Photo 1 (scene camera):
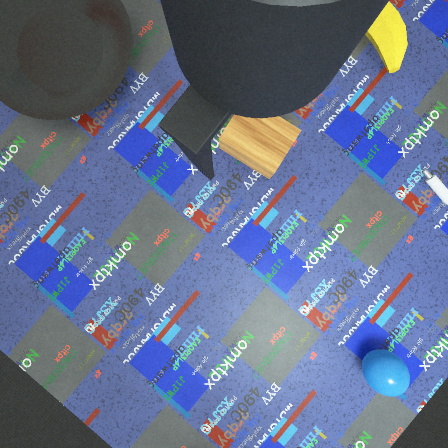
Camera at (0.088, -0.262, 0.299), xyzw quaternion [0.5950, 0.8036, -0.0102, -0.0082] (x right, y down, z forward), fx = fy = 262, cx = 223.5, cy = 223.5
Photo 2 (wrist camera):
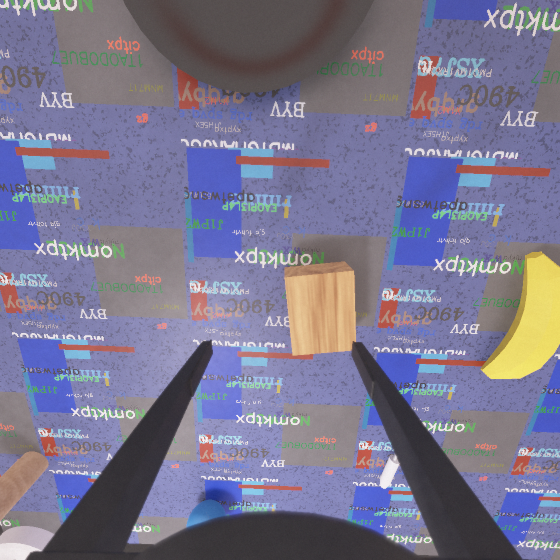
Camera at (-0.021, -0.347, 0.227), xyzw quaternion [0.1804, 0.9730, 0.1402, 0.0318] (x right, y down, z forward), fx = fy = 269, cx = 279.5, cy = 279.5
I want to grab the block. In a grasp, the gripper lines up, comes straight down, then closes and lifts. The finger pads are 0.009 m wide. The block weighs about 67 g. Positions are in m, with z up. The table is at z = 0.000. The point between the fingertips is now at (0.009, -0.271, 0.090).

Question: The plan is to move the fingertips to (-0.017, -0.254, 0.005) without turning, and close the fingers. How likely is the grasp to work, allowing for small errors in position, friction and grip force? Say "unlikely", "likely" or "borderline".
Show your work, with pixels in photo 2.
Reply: Open fingertips: (271, 303) and (361, 304)
Their height above the table: 0.005 m
Way in: clear.
The fingers overlap it by 0.027 m from their tips.
Width at the pads: 0.052 m
Once gripped, the pads press on it about 5° from head-on.
Weight: about 67 g
Center of mass: (319, 307), 0.001 m horizontally from the middle of where it's gripped
The pads can hold that.
Answer: likely

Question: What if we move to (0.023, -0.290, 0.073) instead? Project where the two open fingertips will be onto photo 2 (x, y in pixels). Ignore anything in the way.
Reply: (186, 314) and (314, 315)

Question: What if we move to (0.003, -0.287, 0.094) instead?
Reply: (208, 322) and (356, 323)

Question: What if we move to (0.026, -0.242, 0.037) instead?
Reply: (225, 348) and (325, 349)

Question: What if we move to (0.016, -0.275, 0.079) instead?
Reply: (203, 335) and (333, 337)

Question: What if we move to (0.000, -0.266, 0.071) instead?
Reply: (235, 334) and (360, 336)

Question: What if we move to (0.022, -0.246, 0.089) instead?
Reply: (211, 387) and (343, 388)

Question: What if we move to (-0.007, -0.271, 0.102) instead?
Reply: (234, 349) and (387, 350)

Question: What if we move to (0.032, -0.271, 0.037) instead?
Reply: (202, 321) and (305, 322)
